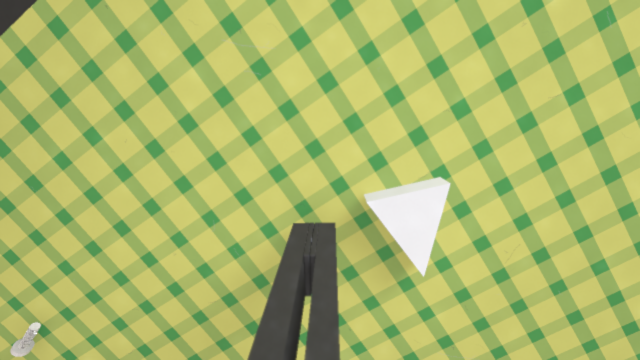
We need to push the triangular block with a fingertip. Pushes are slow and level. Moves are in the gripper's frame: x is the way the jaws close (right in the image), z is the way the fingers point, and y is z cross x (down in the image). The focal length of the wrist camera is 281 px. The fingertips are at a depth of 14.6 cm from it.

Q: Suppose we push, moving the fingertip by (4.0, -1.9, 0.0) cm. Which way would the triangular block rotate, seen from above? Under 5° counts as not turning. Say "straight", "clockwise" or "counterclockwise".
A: clockwise

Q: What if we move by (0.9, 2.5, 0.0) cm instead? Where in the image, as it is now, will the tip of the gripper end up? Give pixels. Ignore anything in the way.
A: (332, 282)

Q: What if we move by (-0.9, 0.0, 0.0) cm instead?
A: (298, 239)
